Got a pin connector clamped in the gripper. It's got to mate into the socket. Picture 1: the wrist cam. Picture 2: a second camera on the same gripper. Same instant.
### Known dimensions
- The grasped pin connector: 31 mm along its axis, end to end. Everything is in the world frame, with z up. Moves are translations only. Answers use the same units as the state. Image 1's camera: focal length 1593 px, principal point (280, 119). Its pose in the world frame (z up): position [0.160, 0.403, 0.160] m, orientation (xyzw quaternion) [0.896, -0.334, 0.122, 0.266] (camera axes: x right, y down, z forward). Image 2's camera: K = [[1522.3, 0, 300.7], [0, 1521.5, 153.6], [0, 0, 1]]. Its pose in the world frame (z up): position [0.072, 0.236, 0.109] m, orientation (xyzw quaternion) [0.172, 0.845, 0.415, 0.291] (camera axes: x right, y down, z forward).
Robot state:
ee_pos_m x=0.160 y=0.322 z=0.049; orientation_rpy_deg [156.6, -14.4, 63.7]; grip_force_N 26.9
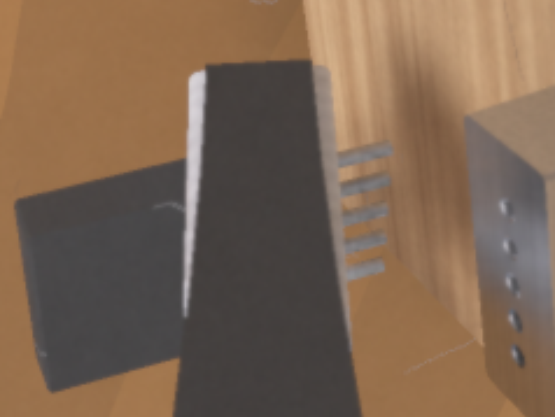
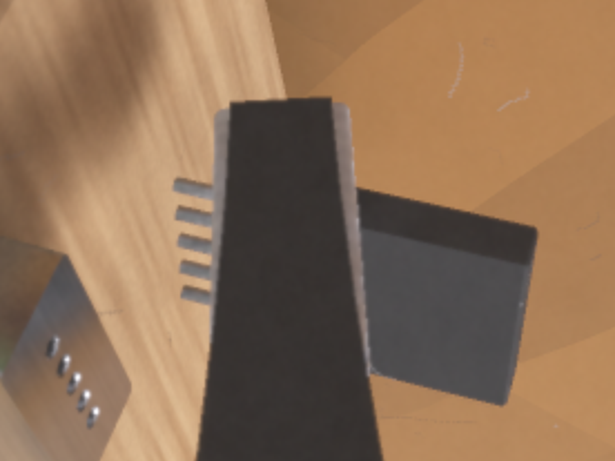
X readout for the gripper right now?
0.160 m
